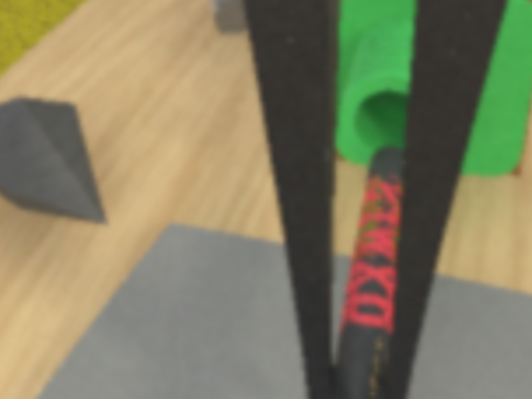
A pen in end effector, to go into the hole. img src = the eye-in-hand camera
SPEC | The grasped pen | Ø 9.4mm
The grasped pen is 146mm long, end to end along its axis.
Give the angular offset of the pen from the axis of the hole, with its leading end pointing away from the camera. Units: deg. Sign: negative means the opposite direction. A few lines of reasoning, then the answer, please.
If it were straight, the pen would be seen about 30° from end-on
It's seen about 30° from end-on
Its back end leans 30 - 30 = 0°
Answer: 0
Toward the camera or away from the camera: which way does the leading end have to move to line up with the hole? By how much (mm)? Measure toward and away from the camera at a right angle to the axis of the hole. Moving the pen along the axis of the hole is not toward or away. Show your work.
Leading end at (390, 160), hole at (390, 122)
Gap along the axis ≈ 7.8 mm
Pushed straight in, it lands at (392, 145)
Its miss has a component of 21.8 px away from the camera
Scale that way ≈ 3.66 px/mm
Offset = 21.8 / 3.66 = 6.0 mm
Answer: 6.0 mm toward
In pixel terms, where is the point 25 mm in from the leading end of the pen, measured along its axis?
(381, 220)
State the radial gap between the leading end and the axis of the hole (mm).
6.1
